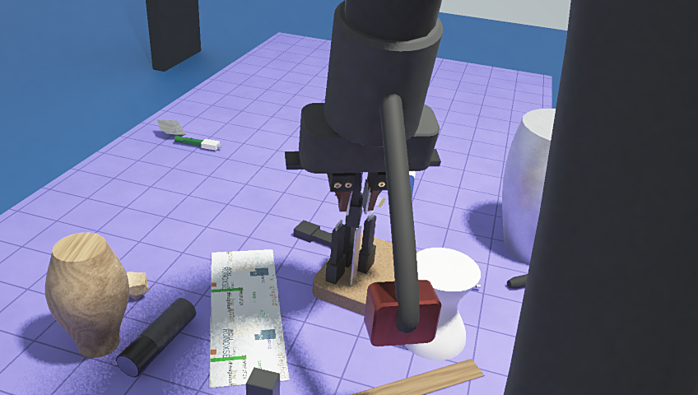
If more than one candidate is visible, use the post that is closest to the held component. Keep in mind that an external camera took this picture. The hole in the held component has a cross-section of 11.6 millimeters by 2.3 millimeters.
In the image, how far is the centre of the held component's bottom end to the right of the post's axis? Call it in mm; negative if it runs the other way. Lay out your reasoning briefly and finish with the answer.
Lower end at [354, 220], post at [358, 229]
Gap along the axis ≈ 10.0 mm
Pushed straight on, it lands at [353, 230]
Its miss has a component of 5.0 px to the left
Scale that way ≈ 1.2 px/mm
Offset = 5.0 / 1.2 = 4.2 mm
=> -4.2

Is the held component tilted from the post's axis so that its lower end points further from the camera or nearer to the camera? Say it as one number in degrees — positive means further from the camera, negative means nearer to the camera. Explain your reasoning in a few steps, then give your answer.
Lower end at [354, 220]
30 mm back along its center line: [357, 189]
If it were straight, that would be at [357, 189]
The difference has a component of 0.0 px further from the camera
At about 0.64 px/mm, that's 0.0 / 0.64 = 0.0 mm
Its tail end leans asin(0.0 / 30) = 0° that way
=> 0

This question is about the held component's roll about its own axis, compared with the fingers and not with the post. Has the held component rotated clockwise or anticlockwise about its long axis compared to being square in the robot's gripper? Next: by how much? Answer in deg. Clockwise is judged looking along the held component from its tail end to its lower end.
Clockwise, 18°

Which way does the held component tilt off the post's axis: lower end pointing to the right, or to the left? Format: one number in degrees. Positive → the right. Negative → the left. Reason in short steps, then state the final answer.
Lower end at [354, 220]
30 mm back along its center line: [357, 189]
If it were straight, that would be at [357, 189]
The difference has a component of 0.0 px to the right
At about 1.26 px/mm, that's 0.0 / 1.26 = 0.0 mm
Its tail end leans asin(0.0 / 30) = 0° that way
=> 0

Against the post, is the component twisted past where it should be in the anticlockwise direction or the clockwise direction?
anticlockwise

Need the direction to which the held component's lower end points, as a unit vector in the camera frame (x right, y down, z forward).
[-0.07, 0.85, 0.52]
